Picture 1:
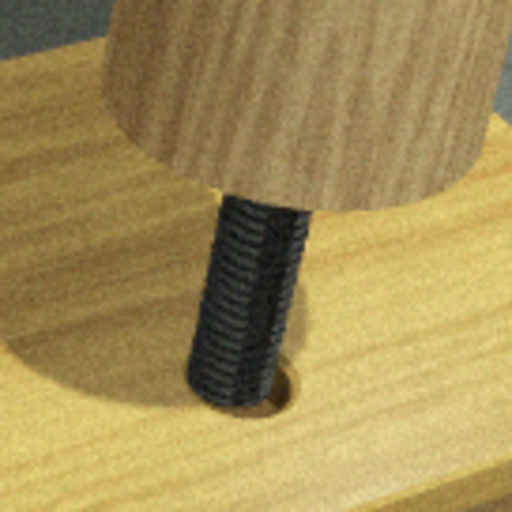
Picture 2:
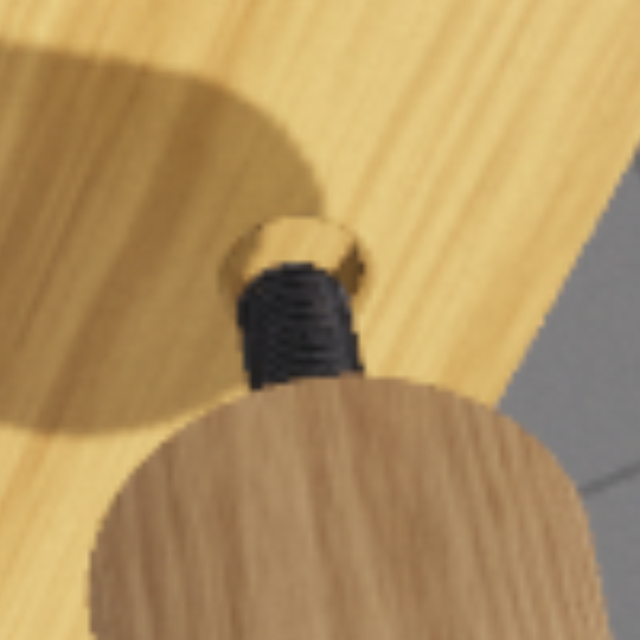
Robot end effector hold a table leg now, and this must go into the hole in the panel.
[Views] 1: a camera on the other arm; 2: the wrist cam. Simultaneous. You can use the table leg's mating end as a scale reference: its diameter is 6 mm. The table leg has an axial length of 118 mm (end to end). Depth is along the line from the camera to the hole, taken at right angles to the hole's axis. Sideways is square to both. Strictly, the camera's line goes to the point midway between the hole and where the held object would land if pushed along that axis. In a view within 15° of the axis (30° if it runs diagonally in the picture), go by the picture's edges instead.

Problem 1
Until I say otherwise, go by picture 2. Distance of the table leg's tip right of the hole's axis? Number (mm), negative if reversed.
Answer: -0.5
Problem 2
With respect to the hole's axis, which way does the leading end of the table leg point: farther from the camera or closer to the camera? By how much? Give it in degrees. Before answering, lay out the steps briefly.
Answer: If it were straight, the table leg would be seen about 38° from end-on
It's seen about 35° from end-on
Its back end leans 38 - 35 = 3° closer to the camera, so its leading end points farther from the camera
=> 3° farther
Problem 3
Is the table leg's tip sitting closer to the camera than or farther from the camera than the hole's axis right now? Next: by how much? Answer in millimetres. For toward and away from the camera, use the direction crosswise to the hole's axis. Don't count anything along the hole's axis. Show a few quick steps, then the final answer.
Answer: Picture 2: leading end at (292,306), hole at (296,279)
Picture 1: leading end at (227,383), hole at (242,378)
Let g be the gap along the axis, d the offset away from picture 2's camera, and s the offset to the right in picture 2
s ≈ -0.5 mm
In picture 2 it looks 1.3 mm out along the axis: 0.61 g + 0.79 d = 1.3
In picture 1 it looks -0.6 mm out along the axis: 0.75 g - 0.64 d - 0.18 s = -0.6
Solving: g = 0.3 mm, d = 1.4 mm
=> 1.4 mm farther
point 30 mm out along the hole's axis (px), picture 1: (327,8)
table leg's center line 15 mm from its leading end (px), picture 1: (267,203)
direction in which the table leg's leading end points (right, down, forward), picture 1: [-0.08, 0.78, 0.62]
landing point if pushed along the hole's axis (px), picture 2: (292,302)
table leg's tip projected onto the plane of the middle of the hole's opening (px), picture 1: (226,386)
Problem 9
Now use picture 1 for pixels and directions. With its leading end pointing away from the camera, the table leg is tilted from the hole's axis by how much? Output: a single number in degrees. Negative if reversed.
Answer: -4
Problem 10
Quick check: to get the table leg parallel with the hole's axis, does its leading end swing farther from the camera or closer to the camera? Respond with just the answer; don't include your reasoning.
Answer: farther
